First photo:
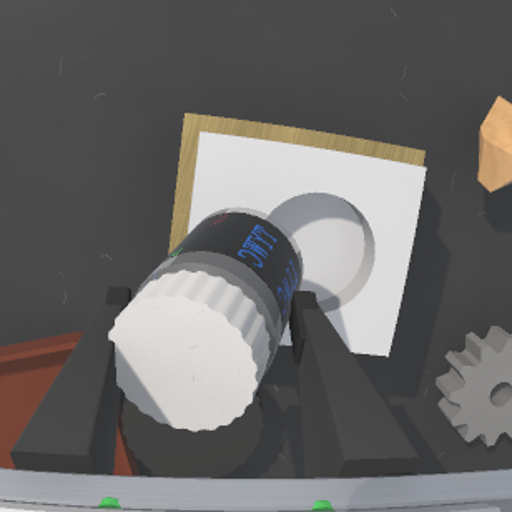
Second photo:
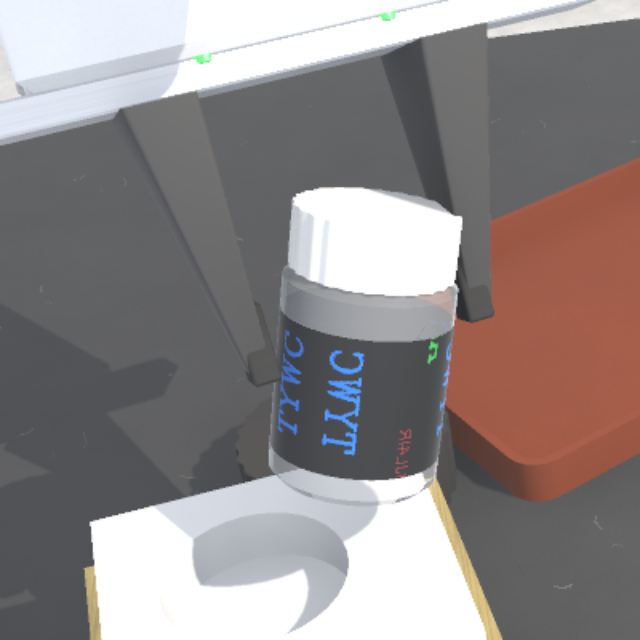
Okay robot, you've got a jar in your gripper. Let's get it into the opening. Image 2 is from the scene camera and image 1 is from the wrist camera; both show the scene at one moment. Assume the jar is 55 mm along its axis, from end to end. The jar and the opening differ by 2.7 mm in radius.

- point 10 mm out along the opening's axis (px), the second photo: (244, 539)
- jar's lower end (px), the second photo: (352, 474)
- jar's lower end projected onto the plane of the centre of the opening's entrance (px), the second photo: (366, 540)
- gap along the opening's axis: 18.2 mm
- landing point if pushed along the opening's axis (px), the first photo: (239, 249)
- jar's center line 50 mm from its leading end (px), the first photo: (187, 355)
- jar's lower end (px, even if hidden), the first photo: (244, 263)

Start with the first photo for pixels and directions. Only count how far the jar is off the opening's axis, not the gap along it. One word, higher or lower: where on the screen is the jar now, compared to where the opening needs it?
higher

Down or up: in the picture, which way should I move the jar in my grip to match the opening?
down

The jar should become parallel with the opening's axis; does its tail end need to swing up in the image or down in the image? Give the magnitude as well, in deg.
up, 10°
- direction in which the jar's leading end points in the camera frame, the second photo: [-0.14, 0.92, 0.36]
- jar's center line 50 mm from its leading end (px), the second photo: (375, 234)

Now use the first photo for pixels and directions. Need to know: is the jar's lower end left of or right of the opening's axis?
left
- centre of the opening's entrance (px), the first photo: (315, 254)
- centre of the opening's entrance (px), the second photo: (254, 575)
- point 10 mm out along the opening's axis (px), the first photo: (322, 261)

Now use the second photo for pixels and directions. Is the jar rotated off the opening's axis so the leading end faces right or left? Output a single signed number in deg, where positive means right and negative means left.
-16

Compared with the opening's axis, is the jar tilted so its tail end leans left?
no

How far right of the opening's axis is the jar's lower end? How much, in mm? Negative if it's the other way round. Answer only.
23.7

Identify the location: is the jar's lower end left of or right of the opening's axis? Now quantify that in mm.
right, 23.7 mm

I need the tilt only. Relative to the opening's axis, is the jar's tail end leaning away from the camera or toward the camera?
away
